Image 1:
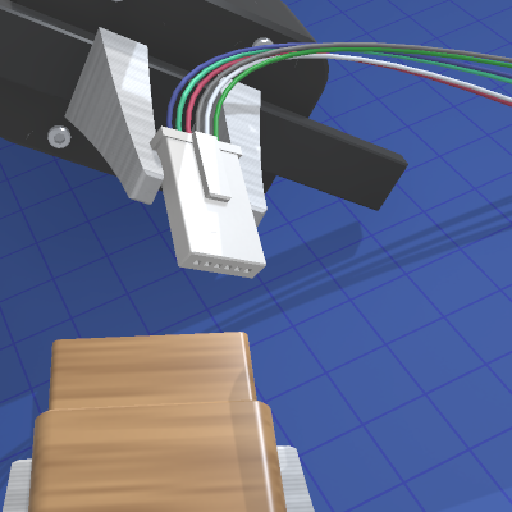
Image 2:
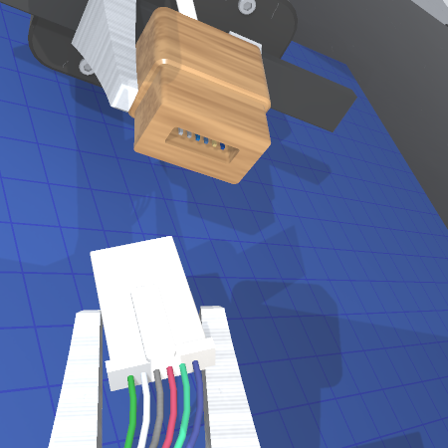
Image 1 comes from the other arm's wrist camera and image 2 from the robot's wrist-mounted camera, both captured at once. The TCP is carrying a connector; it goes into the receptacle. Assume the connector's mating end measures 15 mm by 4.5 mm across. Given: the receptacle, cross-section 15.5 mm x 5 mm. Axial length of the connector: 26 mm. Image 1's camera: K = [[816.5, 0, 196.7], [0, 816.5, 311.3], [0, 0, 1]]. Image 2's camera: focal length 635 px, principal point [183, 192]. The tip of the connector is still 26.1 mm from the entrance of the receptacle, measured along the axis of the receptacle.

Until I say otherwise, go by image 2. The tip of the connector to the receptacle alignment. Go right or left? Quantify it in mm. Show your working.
Tip at [132, 251], receptacle at [202, 146]
Gap along the axis ≈ 26.1 mm
Pushed straight in, it lands at [134, 150]
Its miss has a component of 68.4 px left
Scale that way ≈ 4.81 px/mm
Offset = 68.4 / 4.81 = 14.2 mm
Answer: 14.2 mm right

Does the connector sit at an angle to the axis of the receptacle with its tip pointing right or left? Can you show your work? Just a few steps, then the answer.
Tip at [132, 251]
20 mm back along its center line: [155, 339]
If it were straight, that would be at [130, 352]
The difference has a component of 25.9 px right
At about 6.31 px/mm, that's 25.9 / 6.31 = 4.1 mm
Its rear end leans asin(4.1 / 20) = 12° that way, so its tip points left
Answer: left

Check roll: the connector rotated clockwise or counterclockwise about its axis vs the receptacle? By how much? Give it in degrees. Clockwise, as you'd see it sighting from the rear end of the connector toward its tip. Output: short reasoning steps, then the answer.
Across its tip, its midline runs from [91, 259] to [172, 243]
Matched to the receptacle, that would run from [93, 244] to [168, 257]
So it's rolled about 28° counterclockwise
Answer: 28° counterclockwise

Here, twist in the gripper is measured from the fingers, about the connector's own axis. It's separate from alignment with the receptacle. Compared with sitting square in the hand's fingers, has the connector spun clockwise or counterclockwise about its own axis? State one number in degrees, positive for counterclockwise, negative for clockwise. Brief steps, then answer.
Across its tip, its midline runs from [91, 259] to [172, 243]
Square in the fingers, that would run from [90, 257] to [172, 244]
So it's rolled about 3° counterclockwise
Answer: 3

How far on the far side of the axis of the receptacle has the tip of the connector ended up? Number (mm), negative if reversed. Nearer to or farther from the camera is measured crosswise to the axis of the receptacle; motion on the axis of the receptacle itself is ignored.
0.6

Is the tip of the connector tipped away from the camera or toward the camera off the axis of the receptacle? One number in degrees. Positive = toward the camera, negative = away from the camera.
-8
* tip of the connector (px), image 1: [223, 266]
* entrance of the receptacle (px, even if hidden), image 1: [151, 370]
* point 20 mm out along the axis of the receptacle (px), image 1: [147, 265]
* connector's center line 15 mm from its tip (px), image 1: [206, 193]
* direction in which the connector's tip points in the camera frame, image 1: [0.18, 0.86, -0.47]
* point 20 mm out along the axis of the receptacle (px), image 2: [208, 220]
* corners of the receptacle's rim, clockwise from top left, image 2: [174, 126], [240, 149], [228, 164], [163, 142]
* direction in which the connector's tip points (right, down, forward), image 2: [-0.24, -0.62, 0.74]
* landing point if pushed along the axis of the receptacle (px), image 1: [239, 396]
